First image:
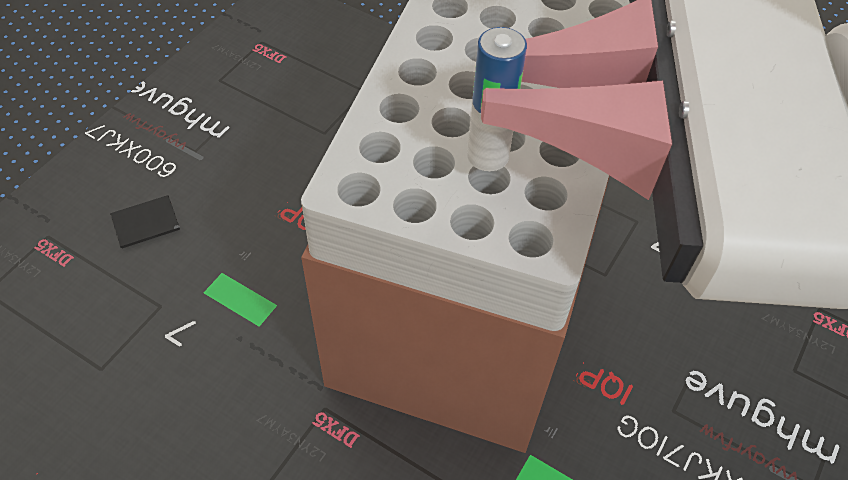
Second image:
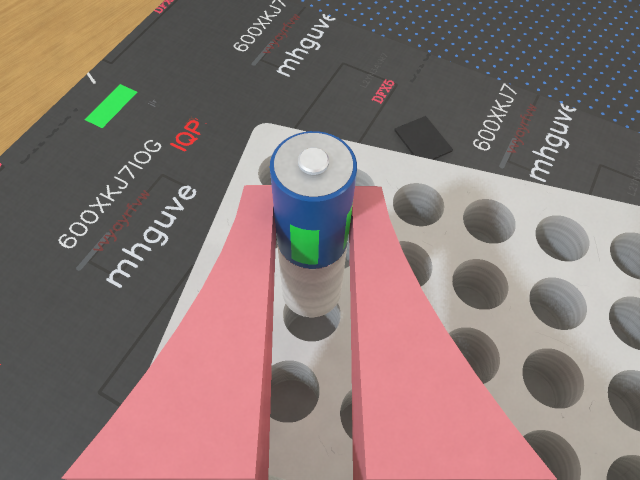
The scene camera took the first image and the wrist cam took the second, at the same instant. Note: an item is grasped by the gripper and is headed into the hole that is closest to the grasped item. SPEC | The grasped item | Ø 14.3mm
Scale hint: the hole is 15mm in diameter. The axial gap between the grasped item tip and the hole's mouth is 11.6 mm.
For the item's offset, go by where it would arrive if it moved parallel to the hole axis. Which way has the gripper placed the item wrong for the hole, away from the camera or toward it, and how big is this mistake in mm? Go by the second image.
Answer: Away from the camera, 1.5 mm.
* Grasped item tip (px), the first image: [487, 155]
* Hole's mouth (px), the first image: [489, 177]
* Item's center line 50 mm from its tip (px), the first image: [502, 42]
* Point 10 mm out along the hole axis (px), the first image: [491, 158]
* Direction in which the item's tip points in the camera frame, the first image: [-0.02, 0.57, 0.82]
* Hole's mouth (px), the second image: [311, 313]
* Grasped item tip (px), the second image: [311, 290]
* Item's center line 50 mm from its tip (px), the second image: [313, 163]
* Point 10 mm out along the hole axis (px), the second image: [311, 298]
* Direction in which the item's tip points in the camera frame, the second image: [-0.02, 0.49, 0.87]
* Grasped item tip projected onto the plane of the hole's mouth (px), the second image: [311, 308]
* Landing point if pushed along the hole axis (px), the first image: [485, 177]
